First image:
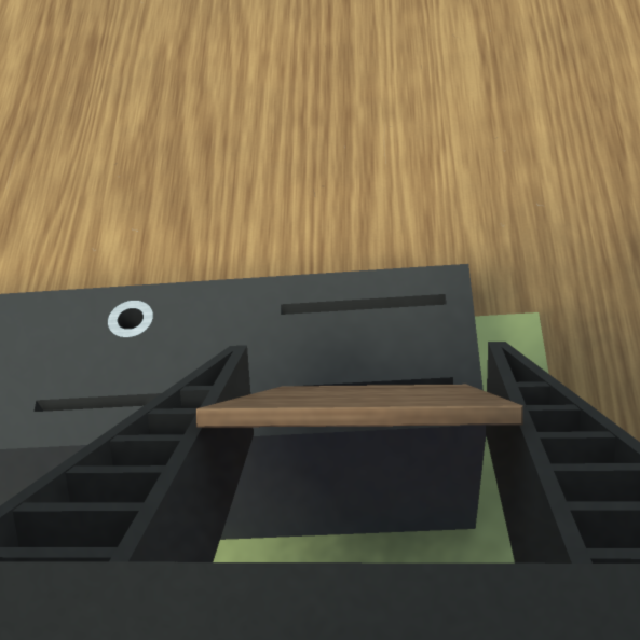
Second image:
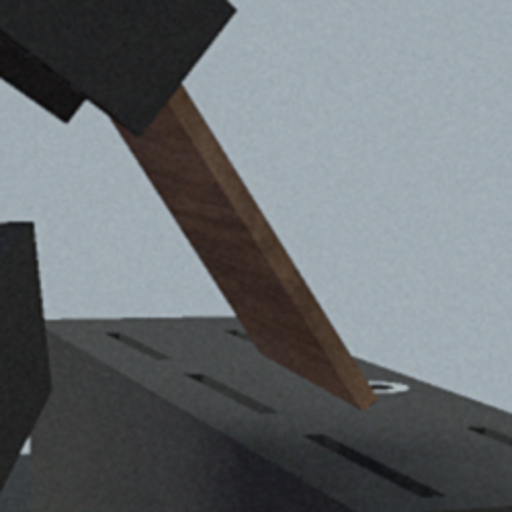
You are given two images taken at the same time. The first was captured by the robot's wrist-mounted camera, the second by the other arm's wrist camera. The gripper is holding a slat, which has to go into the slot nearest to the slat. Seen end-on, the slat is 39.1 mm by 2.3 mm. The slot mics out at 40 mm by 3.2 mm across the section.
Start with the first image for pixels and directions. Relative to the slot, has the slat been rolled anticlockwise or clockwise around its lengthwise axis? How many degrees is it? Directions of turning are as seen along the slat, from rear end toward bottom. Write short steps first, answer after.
Across its bottom, its midline runs from x=281, y=391 to x=466, y=389
Matched to the slot, that would run from x=281, y=395 to x=466, y=385
So it's rolled about 2° clockwise
So: clockwise, 2°
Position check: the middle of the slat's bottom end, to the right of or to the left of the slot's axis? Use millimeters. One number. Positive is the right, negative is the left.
+1.7
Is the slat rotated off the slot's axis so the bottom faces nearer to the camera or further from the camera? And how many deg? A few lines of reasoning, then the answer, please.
Bottom at x=373, y=390
50 mm back along its center line: x=365, y=402
If it were straight, that would be at x=357, y=229
The difference has a component of 140.2 px nearer to the camera
At about 5.0 px/mm, that's 140.2 / 5.0 = 28.0 mm
Its rear end leans asin(28.0 / 50) = 34° that way, so its bottom points further from the camera
So: further, 34°
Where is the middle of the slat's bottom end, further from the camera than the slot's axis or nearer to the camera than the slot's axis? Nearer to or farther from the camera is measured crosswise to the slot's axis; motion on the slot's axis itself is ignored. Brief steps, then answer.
The first image: bottom at x=373, y=390, slot at x=365, y=387
The second image: bottom at x=314, y=375, slot at x=367, y=462
Let g be the gap along the axis, d the offset away from the first image's camera, and s the offset to the right in the first image
s ≈ 1.7 mm
In the first image it looks -0.8 mm out along the axis: 0.53 g + 0.84 d - 0.01 s = -0.8
In the second image it looks 10.1 mm out along the axis: 0.98 g + 0.08 d - 0.17 s = 10.1
Solving: g = 11.3 mm, d = -8.0 mm
So: nearer
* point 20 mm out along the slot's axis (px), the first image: x=359, y=336
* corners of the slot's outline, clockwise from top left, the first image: x=278, y=386, x=453, y=377, x=454, y=389, x=277, y=398
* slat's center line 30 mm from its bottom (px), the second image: x=180, y=163
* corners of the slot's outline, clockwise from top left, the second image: x=300, y=434, x=323, y=433, x=447, y=496, x=421, y=497
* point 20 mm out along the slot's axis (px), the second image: x=372, y=299
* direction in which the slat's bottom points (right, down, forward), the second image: [0.50, 0.82, 0.29]
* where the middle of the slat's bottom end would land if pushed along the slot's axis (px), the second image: x=312, y=469
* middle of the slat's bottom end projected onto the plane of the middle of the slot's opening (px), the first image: x=375, y=417
